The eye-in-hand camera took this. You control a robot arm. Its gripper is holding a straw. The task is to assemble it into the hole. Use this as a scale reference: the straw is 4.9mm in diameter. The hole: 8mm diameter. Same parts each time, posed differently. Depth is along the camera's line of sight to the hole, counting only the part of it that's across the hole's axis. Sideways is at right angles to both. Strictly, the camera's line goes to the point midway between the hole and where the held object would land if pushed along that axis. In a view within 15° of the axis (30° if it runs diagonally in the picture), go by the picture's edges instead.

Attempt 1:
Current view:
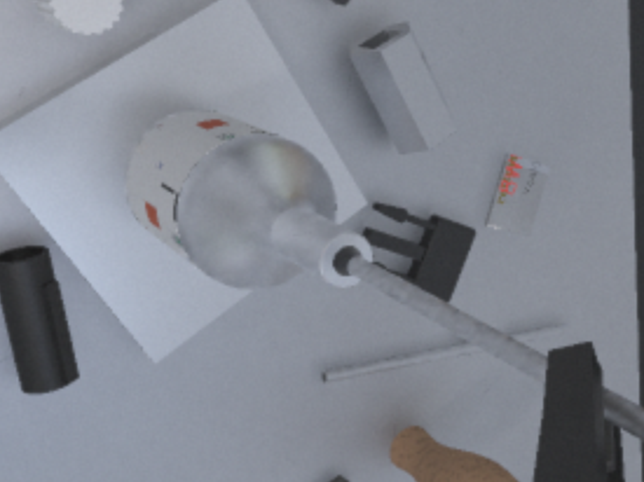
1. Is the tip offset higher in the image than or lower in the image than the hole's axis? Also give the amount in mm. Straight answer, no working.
0.0 mm

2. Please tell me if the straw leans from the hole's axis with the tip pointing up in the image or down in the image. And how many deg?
0 degrees

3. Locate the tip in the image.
[356, 265]

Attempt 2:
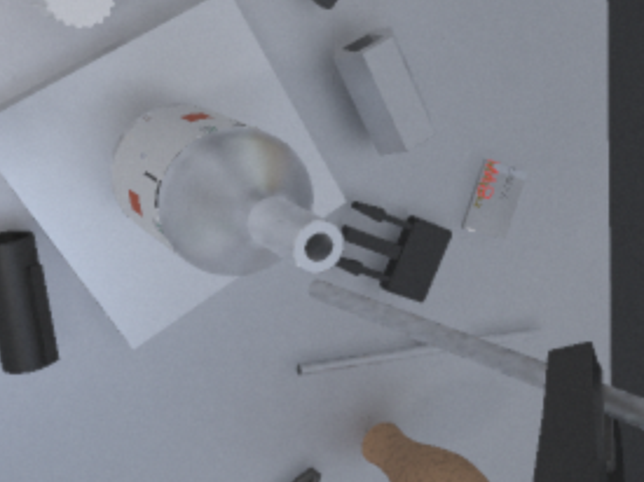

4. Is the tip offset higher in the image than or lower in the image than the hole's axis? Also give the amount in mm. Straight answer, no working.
9.1 mm lower

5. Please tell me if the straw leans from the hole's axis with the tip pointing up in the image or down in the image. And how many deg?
6 degrees down

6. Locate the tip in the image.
[317, 289]

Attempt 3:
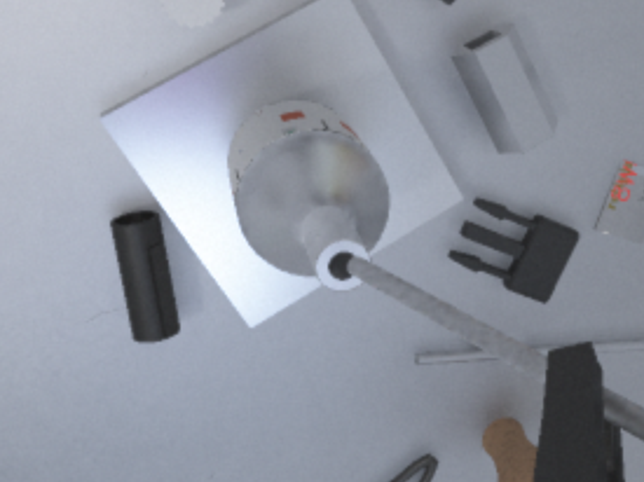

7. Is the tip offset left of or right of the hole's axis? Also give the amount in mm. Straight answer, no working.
2.9 mm right

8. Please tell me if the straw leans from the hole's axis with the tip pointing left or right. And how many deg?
17 degrees left

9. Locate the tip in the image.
[356, 265]

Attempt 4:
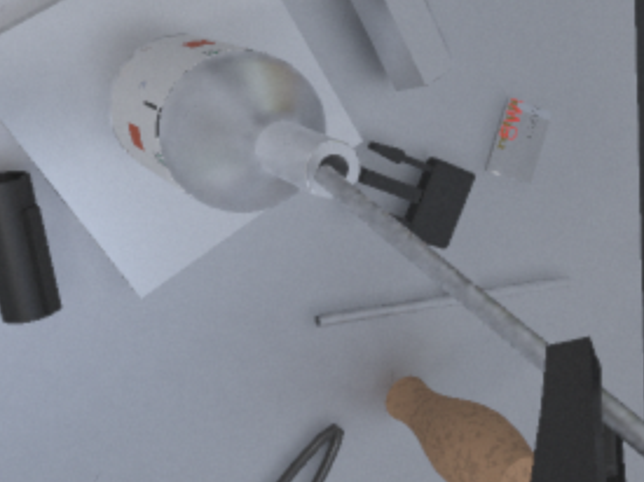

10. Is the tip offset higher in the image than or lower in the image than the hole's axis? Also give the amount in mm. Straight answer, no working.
1.9 mm lower

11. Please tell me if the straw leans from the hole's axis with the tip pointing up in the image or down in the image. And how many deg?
10 degrees up

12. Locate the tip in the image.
[323, 174]

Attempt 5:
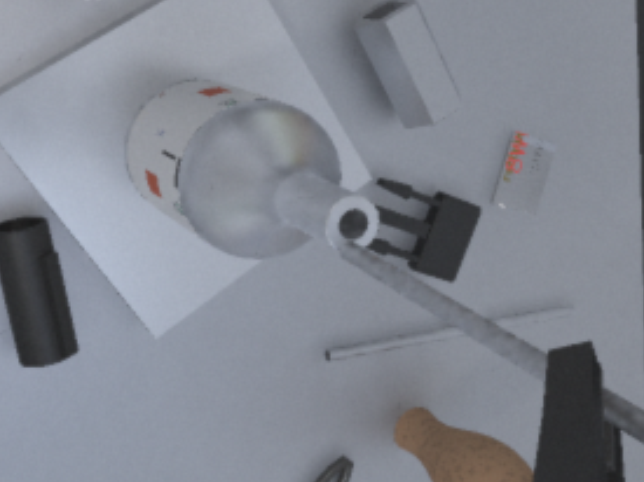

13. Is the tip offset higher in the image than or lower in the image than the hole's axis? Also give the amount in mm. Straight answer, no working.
6.1 mm lower

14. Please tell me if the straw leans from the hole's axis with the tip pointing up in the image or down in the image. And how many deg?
2 degrees up

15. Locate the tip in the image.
[349, 250]

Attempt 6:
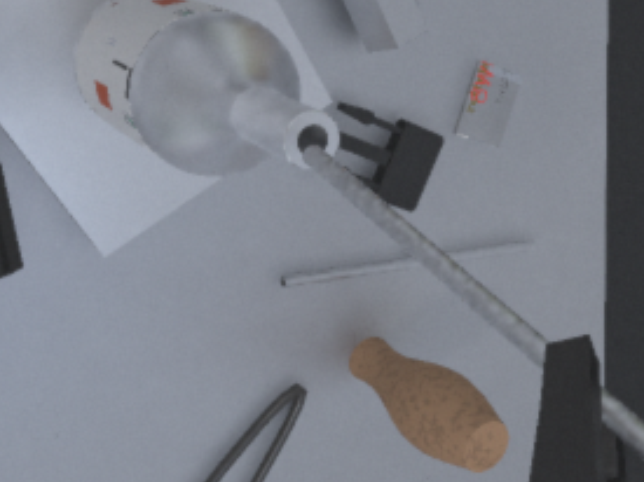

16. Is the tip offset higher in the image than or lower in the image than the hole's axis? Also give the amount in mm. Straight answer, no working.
2.9 mm lower

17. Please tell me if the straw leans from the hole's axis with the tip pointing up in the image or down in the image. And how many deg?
10 degrees up

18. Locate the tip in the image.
[311, 154]
